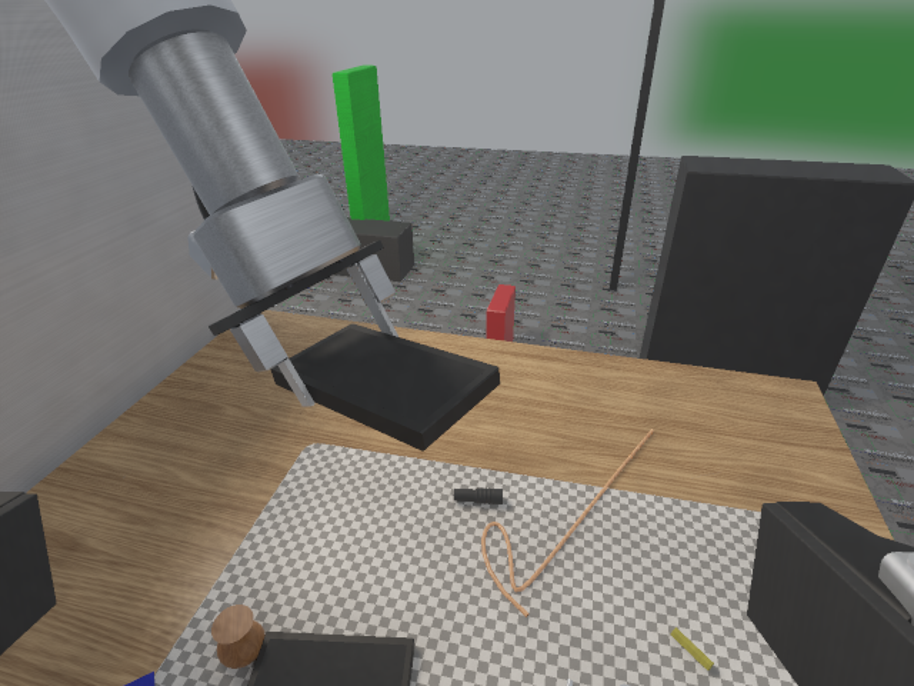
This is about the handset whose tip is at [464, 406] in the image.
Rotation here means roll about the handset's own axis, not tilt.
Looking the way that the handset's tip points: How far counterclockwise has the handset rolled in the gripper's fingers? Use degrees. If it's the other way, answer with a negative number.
4
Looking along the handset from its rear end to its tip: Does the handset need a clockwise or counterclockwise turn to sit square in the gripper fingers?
Clockwise
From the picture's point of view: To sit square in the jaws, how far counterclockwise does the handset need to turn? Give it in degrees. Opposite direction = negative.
4
